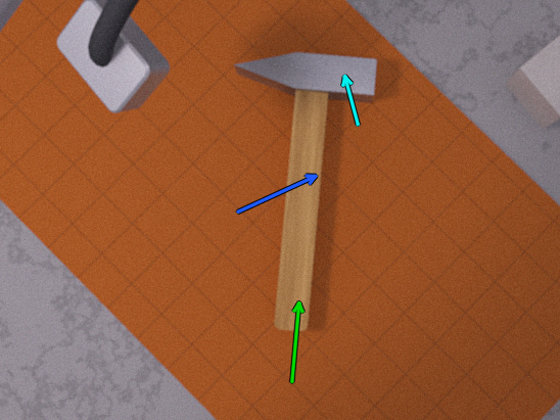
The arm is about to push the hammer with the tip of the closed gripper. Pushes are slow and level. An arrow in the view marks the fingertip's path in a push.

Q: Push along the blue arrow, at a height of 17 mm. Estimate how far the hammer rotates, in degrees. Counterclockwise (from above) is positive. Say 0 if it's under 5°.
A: 17
